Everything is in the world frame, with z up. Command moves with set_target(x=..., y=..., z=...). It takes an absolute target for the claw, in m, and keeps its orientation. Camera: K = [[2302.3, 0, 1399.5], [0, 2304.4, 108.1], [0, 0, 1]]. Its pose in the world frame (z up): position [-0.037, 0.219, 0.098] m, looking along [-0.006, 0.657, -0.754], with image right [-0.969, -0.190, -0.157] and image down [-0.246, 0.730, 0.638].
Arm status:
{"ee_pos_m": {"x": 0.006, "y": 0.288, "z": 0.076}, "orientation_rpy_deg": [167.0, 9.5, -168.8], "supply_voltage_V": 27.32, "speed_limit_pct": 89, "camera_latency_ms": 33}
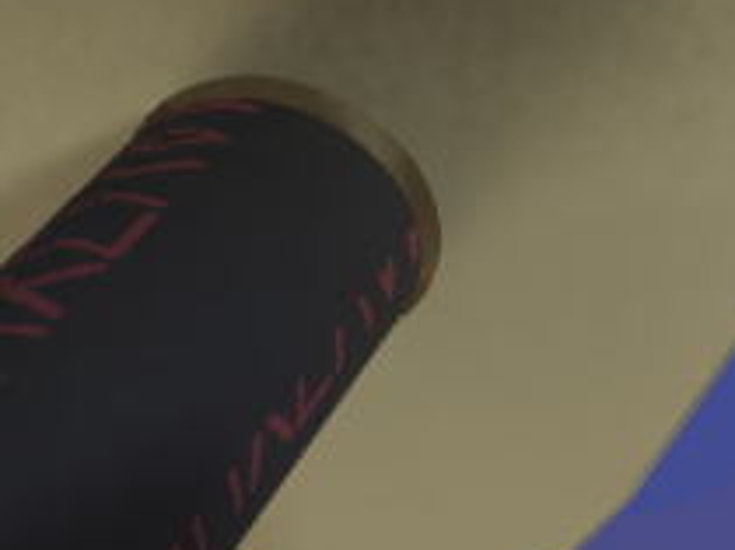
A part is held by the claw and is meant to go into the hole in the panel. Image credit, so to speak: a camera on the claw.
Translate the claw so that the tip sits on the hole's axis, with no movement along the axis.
set_target(x=0.006, y=0.288, z=0.076)
